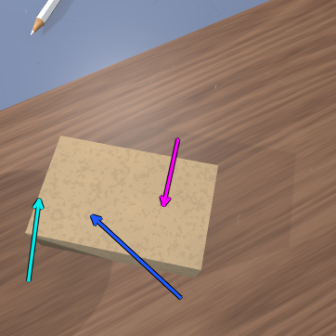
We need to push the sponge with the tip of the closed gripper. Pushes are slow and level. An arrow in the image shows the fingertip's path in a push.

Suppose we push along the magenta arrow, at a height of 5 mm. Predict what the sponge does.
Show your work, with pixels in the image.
The push goes from (177, 139) to (163, 204).
In the image, it goes mostly down.
The center of mass is at (127, 206). Projected to the push's height, it's at (128, 211).
The push's line passes right of the center of mass.
Pushing down, right of the center of mass, turns it clockwise.
Answer: It slides, and turns clockwise by about 25° (seen from above).
